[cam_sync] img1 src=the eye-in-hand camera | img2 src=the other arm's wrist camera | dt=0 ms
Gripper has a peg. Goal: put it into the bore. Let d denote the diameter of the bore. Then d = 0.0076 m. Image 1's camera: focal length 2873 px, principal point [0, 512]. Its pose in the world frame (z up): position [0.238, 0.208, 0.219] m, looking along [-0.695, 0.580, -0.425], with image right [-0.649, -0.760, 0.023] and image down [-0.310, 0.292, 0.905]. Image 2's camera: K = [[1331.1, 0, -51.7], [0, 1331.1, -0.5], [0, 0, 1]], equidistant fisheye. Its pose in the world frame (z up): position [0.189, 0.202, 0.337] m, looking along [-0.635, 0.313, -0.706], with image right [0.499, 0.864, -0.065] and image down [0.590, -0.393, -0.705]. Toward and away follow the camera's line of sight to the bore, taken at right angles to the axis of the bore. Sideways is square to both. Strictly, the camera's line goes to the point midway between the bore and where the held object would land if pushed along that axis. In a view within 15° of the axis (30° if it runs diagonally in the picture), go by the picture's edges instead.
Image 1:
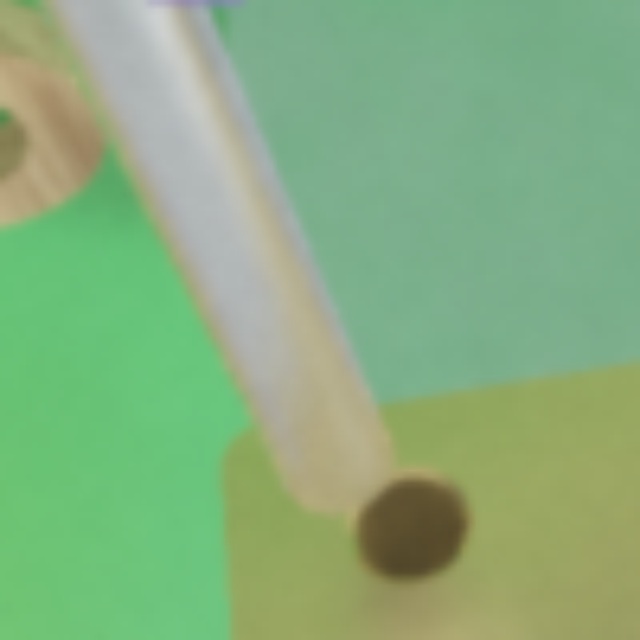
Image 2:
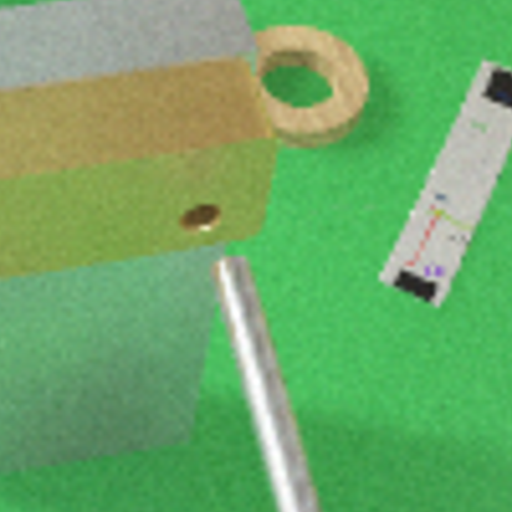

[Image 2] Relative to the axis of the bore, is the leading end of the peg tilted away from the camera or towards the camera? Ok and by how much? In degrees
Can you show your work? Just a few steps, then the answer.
Leading end at [230, 267]
30 mm back along its center line: [272, 413]
If it were straight, that would be at [274, 412]
The difference has a component of 0.3 px away from the camera
At about 2.42 px/mm, that's 0.3 / 2.42 = 0.1 mm
Its rear end leans asin(0.1 / 30) = 0° that way
Answer: 0°
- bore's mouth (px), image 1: [408, 525]
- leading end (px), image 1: [337, 461]
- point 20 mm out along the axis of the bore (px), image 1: [348, 398]
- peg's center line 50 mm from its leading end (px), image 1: [139, 38]
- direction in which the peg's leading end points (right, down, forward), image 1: [0.30, 0.41, 0.86]
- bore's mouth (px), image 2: [200, 218]
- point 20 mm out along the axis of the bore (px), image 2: [228, 309]
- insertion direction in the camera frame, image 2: [-0.13, -0.70, 0.71]
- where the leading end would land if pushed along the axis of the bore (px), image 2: [214, 216]
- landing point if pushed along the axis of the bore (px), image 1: [371, 531]

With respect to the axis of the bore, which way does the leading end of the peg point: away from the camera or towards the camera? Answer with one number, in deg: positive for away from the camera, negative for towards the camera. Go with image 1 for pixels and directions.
0

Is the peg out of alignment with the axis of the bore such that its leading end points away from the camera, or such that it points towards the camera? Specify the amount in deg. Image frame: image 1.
0°
